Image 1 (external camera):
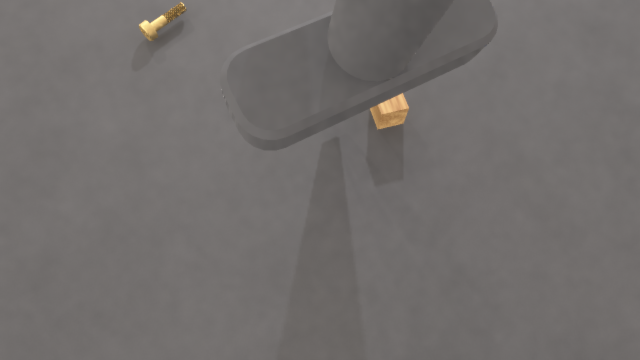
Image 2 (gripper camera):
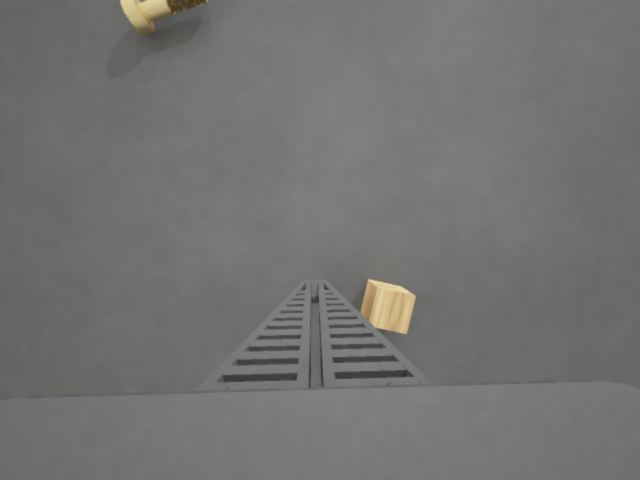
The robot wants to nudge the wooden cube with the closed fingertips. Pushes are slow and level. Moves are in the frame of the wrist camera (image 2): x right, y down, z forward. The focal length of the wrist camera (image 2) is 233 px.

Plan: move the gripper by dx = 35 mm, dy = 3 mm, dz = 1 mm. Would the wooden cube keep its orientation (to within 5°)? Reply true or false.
false
